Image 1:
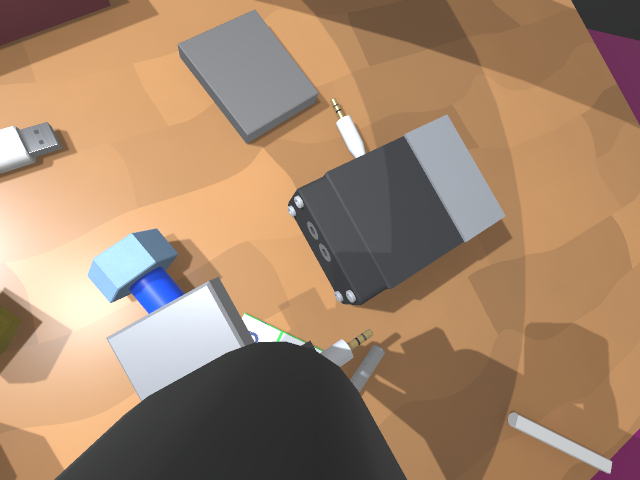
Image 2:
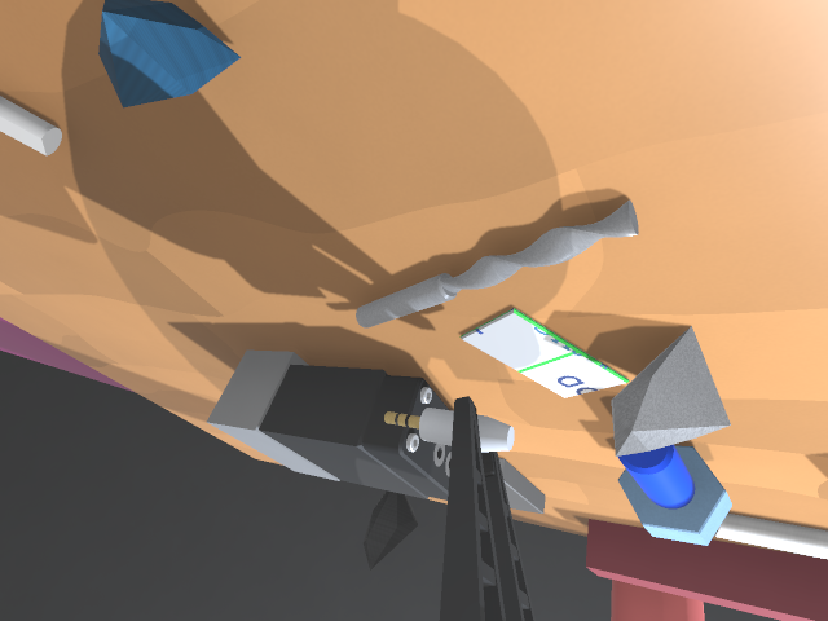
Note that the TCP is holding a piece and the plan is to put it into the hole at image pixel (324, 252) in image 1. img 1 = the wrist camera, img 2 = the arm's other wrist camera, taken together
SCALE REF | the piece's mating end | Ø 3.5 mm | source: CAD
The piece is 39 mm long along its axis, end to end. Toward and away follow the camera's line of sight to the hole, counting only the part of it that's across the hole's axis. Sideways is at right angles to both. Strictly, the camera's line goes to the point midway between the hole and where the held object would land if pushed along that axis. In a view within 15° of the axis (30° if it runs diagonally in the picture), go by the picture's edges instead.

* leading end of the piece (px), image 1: (371, 331)
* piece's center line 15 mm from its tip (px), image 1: (344, 349)
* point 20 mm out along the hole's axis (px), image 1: (288, 273)
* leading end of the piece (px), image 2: (386, 417)
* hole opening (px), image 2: (439, 453)
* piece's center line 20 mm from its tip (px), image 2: (445, 427)
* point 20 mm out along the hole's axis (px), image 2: (490, 461)
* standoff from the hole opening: 0 mm
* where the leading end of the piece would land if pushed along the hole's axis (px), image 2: (385, 416)
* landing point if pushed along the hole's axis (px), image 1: (371, 331)
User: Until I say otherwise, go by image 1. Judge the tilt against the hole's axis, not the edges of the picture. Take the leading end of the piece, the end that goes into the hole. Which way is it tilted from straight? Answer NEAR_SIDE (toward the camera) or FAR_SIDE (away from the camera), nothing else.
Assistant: FAR_SIDE
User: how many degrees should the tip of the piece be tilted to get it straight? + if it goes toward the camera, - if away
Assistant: +2°
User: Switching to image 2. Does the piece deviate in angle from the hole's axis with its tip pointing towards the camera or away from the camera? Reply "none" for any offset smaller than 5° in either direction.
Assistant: none
